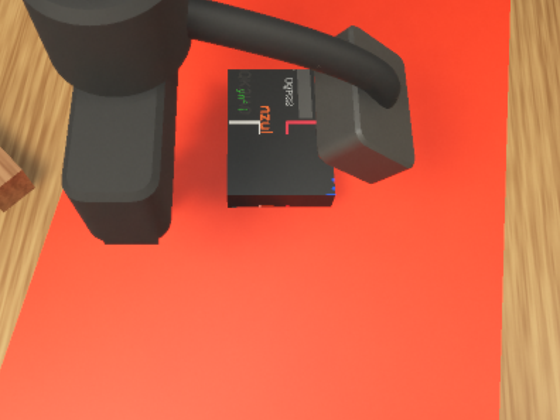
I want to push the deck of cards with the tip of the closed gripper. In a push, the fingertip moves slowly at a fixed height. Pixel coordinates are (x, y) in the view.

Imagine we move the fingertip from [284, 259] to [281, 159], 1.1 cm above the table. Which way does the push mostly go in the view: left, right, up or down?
up

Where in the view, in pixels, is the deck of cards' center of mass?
[278, 136]

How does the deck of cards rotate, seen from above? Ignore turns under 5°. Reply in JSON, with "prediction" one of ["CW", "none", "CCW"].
{"prediction": "none"}
